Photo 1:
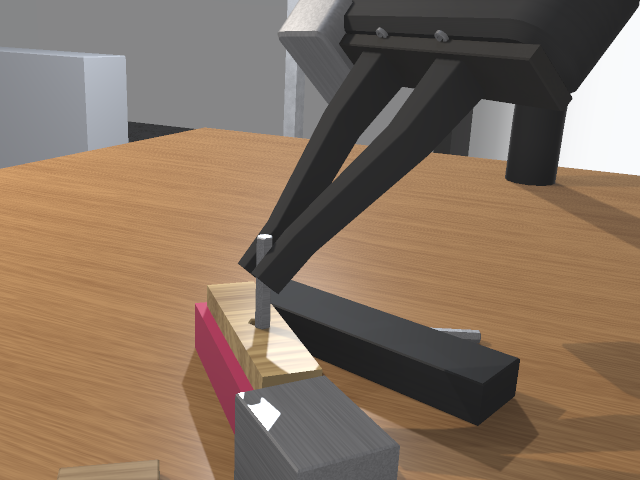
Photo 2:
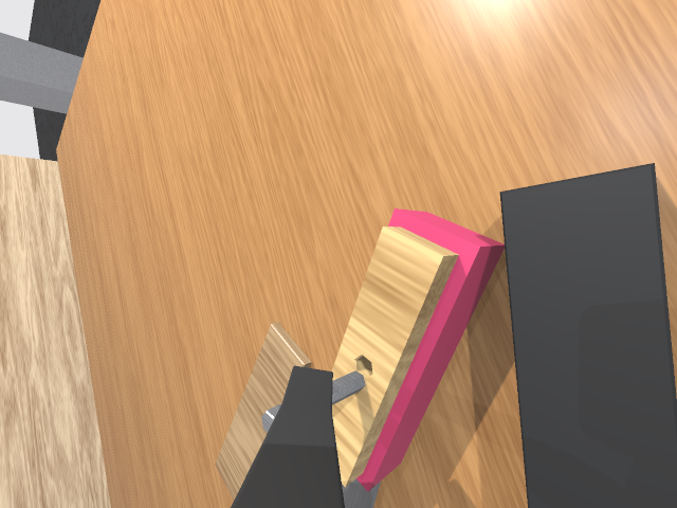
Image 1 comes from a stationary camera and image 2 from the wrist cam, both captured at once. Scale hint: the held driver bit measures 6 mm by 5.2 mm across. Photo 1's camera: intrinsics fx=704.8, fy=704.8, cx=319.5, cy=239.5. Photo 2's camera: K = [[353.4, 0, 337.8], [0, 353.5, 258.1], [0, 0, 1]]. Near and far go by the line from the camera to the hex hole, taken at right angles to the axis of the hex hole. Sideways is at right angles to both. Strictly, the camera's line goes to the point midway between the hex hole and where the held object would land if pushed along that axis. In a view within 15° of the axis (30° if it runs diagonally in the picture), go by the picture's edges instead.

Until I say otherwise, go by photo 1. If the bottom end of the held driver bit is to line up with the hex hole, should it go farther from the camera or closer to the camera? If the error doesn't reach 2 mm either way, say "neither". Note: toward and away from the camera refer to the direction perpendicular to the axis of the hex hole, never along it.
farther
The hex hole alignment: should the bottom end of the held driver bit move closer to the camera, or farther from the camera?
farther
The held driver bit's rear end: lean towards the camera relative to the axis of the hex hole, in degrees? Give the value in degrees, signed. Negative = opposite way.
0
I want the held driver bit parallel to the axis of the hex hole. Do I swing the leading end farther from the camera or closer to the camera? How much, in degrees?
0°
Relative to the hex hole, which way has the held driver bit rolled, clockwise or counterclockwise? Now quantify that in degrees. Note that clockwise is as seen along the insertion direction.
counterclockwise, 10°
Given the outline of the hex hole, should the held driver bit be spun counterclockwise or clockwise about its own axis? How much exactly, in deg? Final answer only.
clockwise, 10°
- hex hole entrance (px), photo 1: (258, 321)
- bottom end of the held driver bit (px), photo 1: (262, 326)
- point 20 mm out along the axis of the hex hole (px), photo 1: (259, 269)
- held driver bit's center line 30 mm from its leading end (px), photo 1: (264, 245)
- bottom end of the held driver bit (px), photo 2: (358, 380)
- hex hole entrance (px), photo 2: (363, 367)
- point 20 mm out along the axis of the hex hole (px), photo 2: (314, 389)
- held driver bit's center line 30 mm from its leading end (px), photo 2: (279, 418)
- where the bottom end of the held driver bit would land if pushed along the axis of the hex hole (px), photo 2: (358, 380)
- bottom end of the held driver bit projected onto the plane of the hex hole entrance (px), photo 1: (262, 326)
